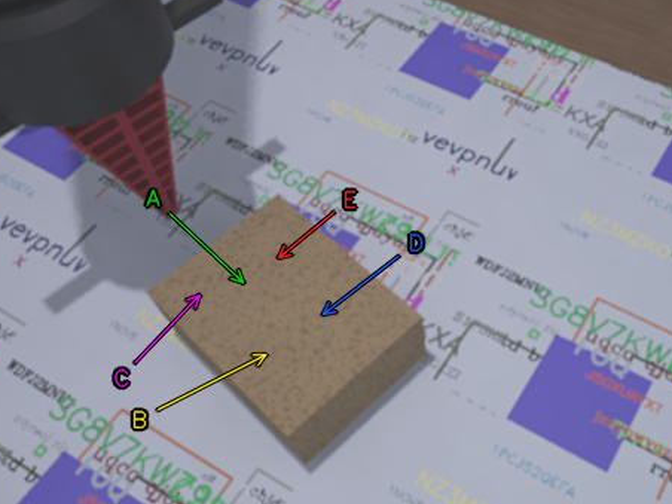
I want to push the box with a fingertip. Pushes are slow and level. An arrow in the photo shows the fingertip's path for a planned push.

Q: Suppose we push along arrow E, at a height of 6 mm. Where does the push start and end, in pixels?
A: From [333, 212] to [278, 257]

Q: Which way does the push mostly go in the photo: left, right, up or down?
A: left

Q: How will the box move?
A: It slides, and turns counterclockwise by about 15° (seen from above).
